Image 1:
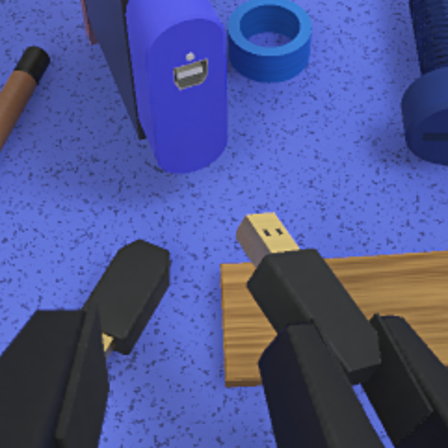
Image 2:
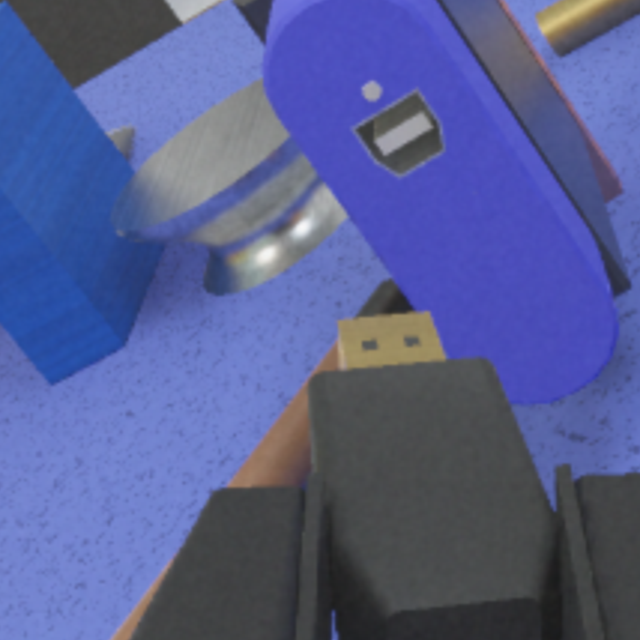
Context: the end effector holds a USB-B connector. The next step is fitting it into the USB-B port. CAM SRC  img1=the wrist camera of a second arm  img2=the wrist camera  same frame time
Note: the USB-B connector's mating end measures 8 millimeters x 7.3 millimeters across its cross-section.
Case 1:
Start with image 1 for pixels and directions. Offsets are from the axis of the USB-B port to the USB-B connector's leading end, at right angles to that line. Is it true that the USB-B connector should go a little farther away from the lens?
Yes
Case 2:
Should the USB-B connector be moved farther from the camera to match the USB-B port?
Yes
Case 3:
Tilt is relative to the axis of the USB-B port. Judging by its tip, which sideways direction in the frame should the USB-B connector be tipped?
Right
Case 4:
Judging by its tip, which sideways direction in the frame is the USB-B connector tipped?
Left
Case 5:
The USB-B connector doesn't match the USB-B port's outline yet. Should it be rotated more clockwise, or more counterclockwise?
It should be rotated more counterclockwise.
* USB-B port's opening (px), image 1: (191, 75)
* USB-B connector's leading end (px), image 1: (251, 224)
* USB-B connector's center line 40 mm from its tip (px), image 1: (353, 370)
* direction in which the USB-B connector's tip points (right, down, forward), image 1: [-0.49, -0.63, 0.61]
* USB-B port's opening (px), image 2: (403, 136)
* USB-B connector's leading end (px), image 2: (384, 353)
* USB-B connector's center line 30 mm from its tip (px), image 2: (436, 546)
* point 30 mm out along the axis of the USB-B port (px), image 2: (411, 257)
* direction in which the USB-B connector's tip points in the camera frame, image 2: [-0.11, -0.26, 0.96]
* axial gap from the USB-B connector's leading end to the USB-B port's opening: 46.3 mm
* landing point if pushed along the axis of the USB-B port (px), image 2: (379, 145)
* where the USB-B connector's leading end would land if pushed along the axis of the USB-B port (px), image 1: (179, 76)
